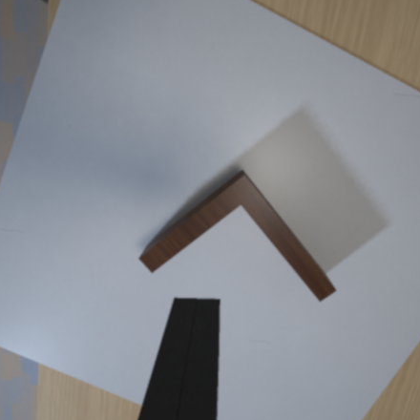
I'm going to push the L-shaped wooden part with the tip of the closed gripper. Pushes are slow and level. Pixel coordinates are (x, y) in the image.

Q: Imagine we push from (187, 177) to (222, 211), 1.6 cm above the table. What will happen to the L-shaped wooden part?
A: It slides along with almost no turn.
